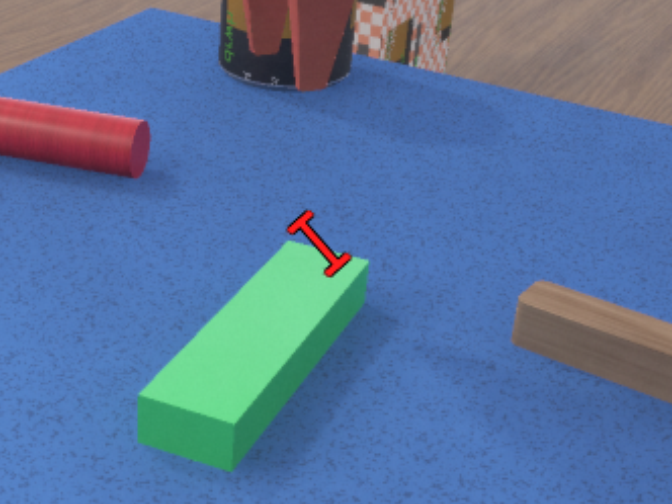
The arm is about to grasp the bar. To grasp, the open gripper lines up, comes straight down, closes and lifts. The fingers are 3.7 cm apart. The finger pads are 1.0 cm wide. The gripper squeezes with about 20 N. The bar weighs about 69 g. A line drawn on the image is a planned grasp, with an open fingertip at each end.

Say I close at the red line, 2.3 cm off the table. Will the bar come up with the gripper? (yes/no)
no
